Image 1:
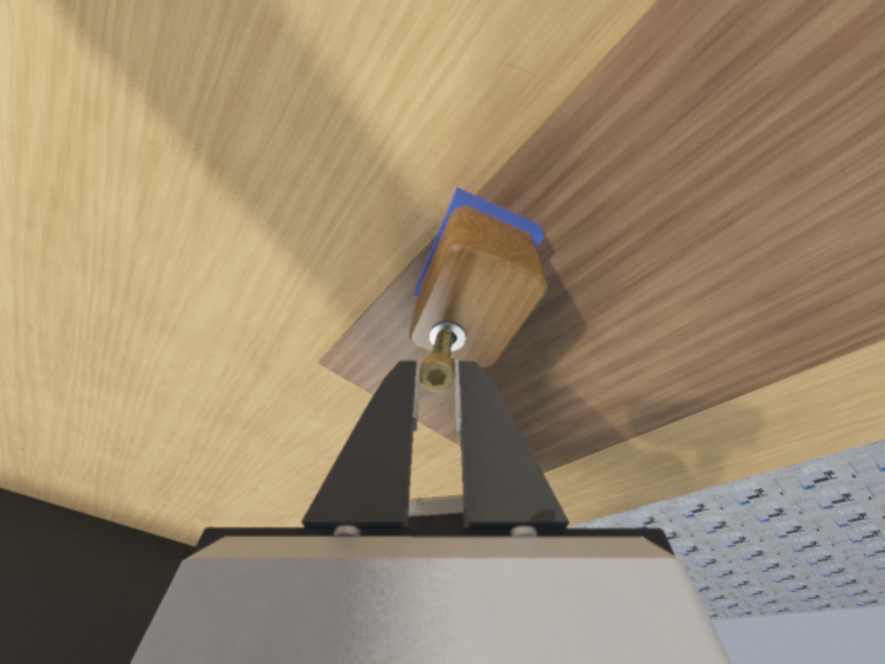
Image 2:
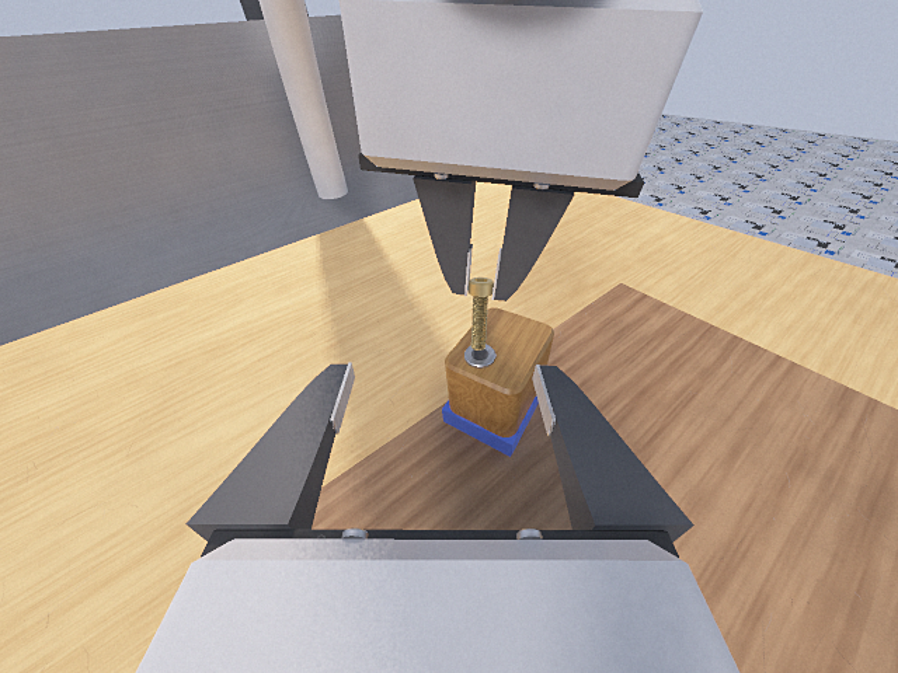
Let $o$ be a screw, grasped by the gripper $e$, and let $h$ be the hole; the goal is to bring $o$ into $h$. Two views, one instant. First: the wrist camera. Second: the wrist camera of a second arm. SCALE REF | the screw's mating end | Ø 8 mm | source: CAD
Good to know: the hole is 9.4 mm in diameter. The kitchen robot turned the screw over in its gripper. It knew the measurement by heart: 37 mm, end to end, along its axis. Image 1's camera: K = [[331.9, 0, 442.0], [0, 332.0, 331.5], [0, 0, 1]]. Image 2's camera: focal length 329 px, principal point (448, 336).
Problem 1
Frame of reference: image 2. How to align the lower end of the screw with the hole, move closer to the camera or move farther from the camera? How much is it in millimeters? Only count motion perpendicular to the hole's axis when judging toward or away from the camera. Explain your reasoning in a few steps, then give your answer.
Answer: Image 2: tip at (478, 347), hole at (479, 354)
Image 1: tip at (444, 336), hole at (447, 338)
Let g be the gap along the axis, d the offset away from image 2's camera, and s the offset to the right in image 2
s ≈ -0.9 mm
In image 2 it looks 3.7 mm out along the axis: 0.68 g + 0.73 d = 3.7
In image 1 it looks -0.4 mm out along the axis: 0.65 g - 0.74 d - 0.14 s = -0.4
Solving: g = 2.4 mm, d = 2.8 mm
Answer: 2.8 mm closer

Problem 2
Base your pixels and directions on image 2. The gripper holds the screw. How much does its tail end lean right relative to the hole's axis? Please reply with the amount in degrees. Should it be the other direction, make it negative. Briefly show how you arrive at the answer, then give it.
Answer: Tip at (478, 347)
30 mm back along its center line: (480, 294)
If it were straight, that would be at (478, 303)
The difference has a component of 2.4 px right
At about 2.04 px/mm, that's 2.4 / 2.04 = 1.2 mm
Its tail end leans asin(1.2 / 30) = 2° that way, so its tip points left
Answer: 2

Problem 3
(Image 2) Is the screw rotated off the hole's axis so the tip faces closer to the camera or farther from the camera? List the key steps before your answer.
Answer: Tip at (478, 347)
30 mm back along its center line: (480, 294)
If it were straight, that would be at (478, 303)
The difference has a component of 11.5 px farther from the camera
At about 1.25 px/mm, that's 11.5 / 1.25 = 9.2 mm
Its tail end leans asin(9.2 / 30) = 18° that way, so its tip points closer to the camera
Answer: Closer
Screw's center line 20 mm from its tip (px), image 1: (440, 355)
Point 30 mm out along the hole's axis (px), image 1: (441, 387)
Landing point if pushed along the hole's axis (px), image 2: (478, 350)
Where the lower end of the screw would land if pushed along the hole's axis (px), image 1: (444, 333)

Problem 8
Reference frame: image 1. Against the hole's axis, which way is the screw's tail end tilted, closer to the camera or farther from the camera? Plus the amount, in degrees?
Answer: 18° closer
